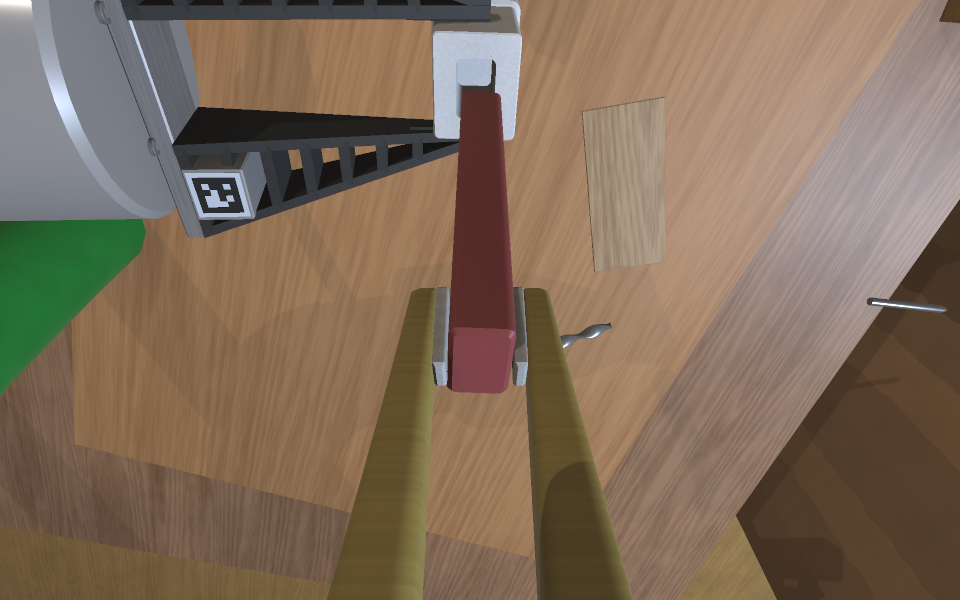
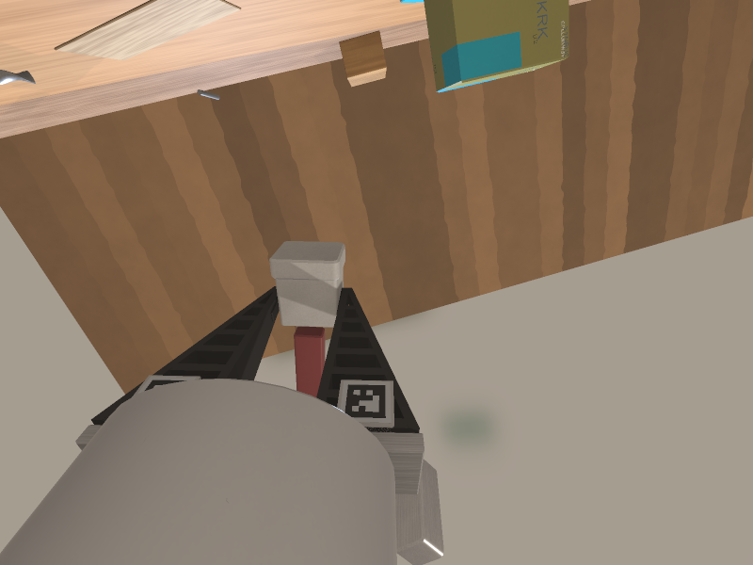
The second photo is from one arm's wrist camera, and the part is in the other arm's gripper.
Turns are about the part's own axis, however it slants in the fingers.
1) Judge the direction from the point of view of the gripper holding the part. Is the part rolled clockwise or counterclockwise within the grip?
Clockwise
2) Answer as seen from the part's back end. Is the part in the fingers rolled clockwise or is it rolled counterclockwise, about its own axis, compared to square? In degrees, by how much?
Clockwise, 3°
